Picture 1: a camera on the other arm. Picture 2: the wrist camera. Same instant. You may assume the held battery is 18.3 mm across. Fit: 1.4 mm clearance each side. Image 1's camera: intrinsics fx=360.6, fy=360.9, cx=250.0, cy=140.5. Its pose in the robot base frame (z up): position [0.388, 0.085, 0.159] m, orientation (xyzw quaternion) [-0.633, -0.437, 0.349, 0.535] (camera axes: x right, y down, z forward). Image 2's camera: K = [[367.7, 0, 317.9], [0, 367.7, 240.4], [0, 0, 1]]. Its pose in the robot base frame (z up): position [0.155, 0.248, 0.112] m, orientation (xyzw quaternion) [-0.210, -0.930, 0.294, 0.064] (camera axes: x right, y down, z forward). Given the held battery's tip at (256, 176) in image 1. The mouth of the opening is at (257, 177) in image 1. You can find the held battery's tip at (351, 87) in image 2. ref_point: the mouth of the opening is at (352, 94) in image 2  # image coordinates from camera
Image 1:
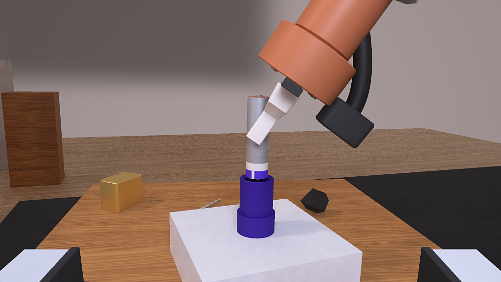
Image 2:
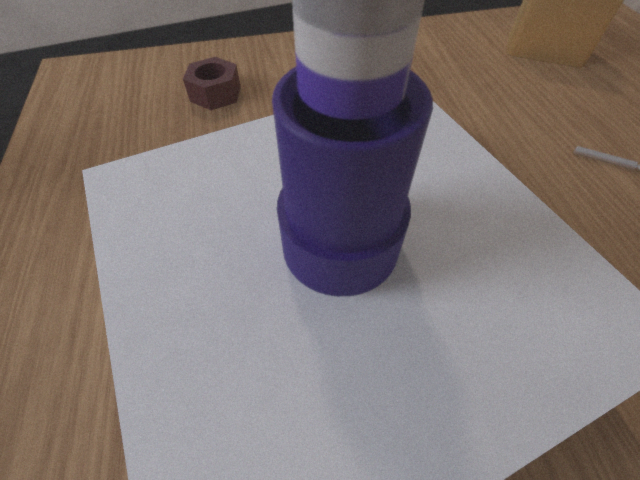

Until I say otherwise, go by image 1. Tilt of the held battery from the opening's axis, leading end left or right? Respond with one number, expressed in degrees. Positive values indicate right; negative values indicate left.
0
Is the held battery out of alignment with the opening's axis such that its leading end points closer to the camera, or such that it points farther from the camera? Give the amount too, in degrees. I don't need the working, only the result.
0°
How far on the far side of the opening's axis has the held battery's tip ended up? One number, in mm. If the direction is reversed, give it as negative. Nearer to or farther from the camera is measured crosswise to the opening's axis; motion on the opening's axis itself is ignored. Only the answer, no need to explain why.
0
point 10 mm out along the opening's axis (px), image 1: (257, 165)
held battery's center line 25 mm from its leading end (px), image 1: (257, 146)
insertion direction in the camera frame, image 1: [-0.03, 0.98, 0.18]
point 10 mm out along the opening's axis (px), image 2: (357, 34)
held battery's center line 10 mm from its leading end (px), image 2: (355, 25)
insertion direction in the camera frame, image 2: [0.00, 0.57, 0.82]
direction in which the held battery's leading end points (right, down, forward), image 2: [0.01, 0.57, 0.82]
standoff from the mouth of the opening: 1 mm
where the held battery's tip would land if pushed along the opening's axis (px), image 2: (350, 93)
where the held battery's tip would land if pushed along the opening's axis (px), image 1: (256, 177)
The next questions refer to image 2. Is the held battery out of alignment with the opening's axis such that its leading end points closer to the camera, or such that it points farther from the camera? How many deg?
0°
